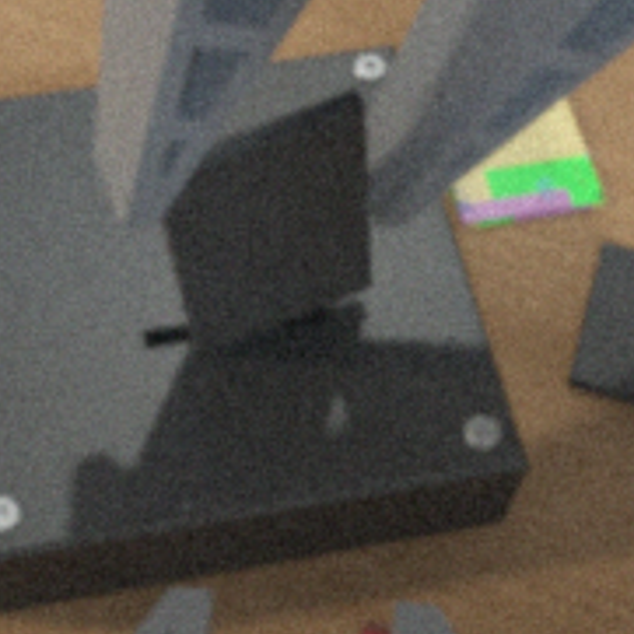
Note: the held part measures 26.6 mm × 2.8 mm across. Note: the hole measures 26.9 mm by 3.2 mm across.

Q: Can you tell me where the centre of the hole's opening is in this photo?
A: (236, 325)

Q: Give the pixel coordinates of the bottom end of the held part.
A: (282, 314)

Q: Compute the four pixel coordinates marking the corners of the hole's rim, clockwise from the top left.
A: (141, 330), (326, 301), (331, 319), (145, 349)

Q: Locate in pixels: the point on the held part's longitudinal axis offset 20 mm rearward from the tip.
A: (271, 239)

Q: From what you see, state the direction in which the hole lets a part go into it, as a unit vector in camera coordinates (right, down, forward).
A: [-0.03, 0.49, 0.87]

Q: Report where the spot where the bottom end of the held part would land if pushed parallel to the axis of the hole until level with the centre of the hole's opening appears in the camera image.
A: (281, 321)

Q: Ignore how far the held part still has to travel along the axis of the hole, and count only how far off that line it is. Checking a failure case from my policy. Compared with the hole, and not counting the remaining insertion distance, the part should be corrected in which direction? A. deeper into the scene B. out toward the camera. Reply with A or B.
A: B

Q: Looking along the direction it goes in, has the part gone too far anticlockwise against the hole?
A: Yes

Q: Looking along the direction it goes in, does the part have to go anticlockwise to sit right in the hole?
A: No

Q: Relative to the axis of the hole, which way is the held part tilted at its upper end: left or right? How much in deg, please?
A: left, 7°

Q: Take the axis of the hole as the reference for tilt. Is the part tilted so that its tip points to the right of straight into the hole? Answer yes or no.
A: yes

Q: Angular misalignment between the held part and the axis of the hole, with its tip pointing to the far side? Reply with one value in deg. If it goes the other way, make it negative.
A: 2

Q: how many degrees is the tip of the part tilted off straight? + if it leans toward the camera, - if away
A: -2°
